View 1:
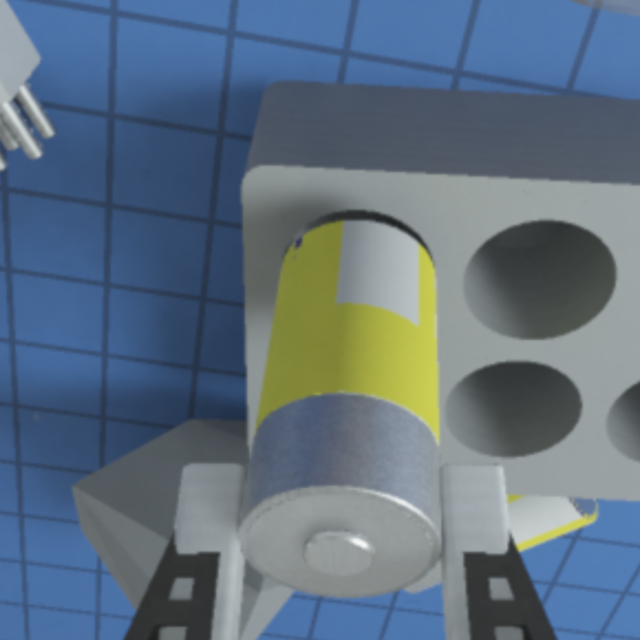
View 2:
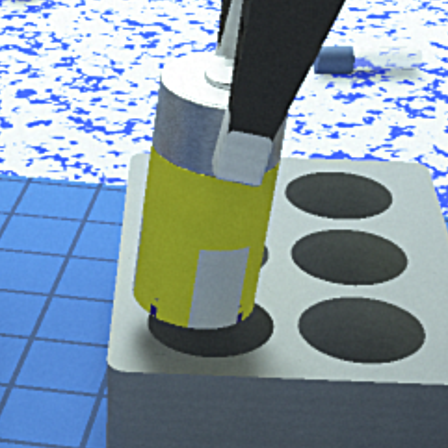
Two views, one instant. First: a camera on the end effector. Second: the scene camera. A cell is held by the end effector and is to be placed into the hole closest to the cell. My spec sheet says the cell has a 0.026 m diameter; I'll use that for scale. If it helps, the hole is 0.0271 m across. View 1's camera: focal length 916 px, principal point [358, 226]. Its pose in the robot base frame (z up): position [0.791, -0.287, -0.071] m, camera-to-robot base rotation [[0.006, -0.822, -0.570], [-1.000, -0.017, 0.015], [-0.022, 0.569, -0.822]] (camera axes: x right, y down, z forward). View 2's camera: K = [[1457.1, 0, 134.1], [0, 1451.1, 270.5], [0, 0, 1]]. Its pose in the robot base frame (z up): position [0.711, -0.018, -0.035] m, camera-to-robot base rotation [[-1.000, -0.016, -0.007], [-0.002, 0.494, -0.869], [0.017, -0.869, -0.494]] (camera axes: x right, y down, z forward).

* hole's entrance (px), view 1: [357, 273]
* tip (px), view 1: [358, 278]
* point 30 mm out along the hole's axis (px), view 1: [353, 395]
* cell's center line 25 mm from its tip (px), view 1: [350, 394]
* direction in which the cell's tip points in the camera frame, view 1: [0.05, -0.64, 0.76]
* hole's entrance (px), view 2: [210, 323]
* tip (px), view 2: [192, 296]
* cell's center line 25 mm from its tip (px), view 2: [209, 193]
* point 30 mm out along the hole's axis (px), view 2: [217, 198]
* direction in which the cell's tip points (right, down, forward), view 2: [-0.11, 0.85, 0.51]
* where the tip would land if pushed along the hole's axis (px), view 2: [191, 322]
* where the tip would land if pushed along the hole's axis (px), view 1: [359, 255]

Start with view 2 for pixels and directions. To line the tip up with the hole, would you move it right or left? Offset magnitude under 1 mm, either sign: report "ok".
right

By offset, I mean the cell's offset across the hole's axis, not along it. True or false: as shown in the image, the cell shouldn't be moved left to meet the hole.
True

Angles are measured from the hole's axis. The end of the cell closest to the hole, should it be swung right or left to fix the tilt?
It should be swung right.

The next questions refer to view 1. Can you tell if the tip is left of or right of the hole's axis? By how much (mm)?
0 mm
